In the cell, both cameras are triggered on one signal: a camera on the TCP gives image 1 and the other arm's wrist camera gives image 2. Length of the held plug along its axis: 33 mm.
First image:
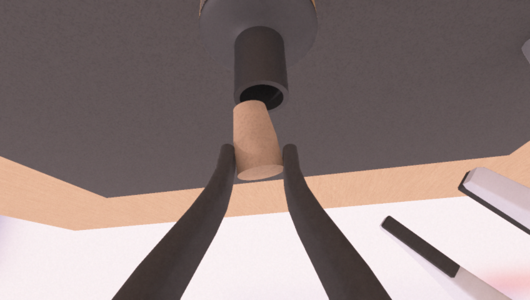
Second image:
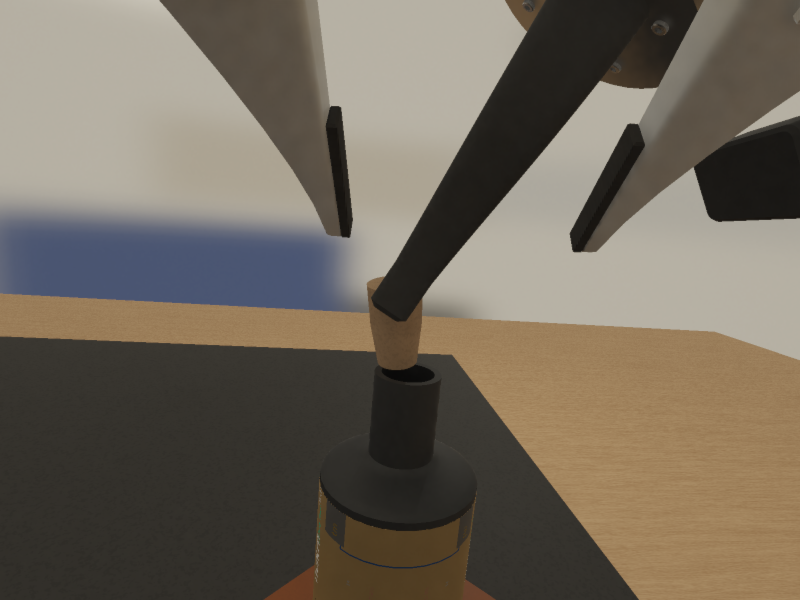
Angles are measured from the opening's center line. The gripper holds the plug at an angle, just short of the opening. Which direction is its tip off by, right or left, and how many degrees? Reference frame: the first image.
Left, 8 degrees

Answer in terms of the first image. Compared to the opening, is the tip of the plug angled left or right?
Left.

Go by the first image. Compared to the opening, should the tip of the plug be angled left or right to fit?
Right.

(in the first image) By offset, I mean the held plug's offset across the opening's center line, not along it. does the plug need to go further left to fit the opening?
no

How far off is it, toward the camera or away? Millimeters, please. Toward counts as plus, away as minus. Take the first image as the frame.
-5.0 mm

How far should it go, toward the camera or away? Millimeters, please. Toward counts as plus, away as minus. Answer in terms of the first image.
+5.0 mm

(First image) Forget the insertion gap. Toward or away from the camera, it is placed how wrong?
Too far away from the camera

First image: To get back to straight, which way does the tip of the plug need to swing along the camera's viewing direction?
Away from the camera

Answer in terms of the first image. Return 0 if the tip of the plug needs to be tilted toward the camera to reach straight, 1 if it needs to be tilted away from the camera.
1
